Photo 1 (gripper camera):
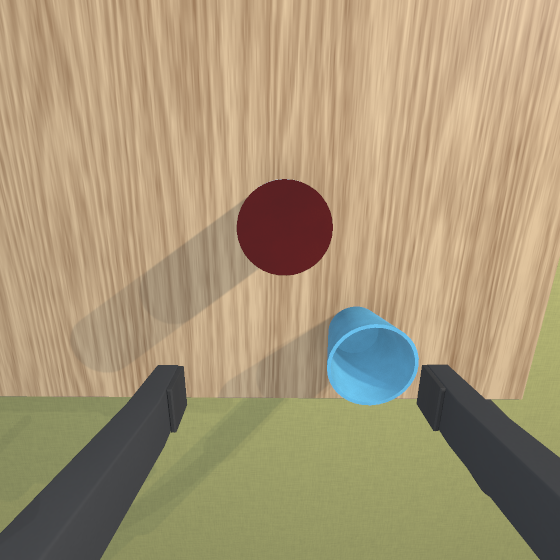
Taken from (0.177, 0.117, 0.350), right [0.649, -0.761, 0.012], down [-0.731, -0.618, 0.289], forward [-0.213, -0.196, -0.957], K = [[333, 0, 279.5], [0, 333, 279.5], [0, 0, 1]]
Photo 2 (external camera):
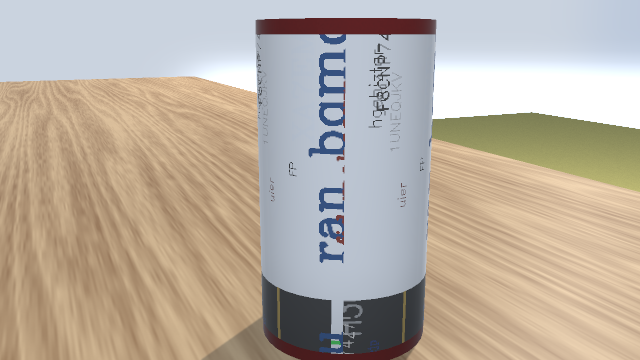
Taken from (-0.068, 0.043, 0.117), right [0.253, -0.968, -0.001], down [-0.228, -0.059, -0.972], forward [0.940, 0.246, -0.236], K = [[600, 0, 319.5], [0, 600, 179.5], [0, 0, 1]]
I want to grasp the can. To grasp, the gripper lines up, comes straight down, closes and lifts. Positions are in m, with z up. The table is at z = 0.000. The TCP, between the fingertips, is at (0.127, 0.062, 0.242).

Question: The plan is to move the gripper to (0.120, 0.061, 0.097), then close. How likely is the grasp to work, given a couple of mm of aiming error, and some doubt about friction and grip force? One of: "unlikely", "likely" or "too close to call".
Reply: unlikely

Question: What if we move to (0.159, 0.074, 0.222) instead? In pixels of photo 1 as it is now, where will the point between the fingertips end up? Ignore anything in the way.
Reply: (330, 287)

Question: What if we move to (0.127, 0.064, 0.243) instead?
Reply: (299, 383)

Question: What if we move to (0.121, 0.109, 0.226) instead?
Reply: (200, 305)

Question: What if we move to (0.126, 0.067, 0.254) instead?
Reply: (293, 398)
